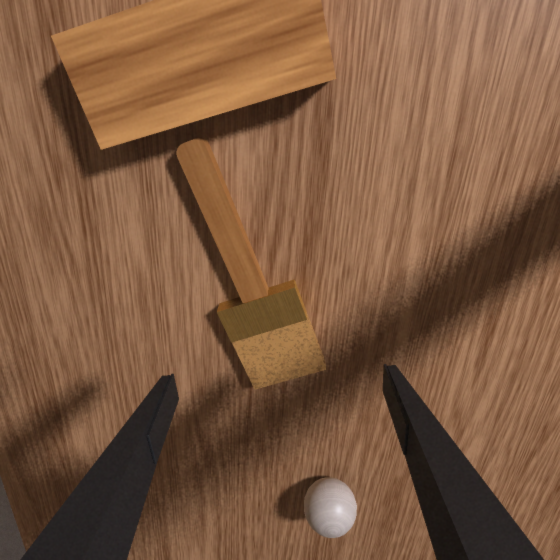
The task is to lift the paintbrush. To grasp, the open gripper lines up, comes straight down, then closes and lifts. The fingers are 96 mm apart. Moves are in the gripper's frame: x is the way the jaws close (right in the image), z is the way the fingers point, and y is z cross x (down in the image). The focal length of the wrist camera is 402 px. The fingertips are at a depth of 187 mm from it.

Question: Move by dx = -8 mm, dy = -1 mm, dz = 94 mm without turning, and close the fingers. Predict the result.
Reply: It's held firmly, and lifts cleanly.

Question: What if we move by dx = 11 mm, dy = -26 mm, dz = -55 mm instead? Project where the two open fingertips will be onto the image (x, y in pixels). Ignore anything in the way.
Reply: (154, 434) and (461, 422)

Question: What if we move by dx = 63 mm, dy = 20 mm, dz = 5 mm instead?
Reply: (310, 406) and (508, 397)

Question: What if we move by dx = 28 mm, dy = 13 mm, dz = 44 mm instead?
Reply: (246, 351) and (413, 343)

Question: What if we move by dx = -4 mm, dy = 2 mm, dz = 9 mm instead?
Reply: (174, 377) and (370, 368)
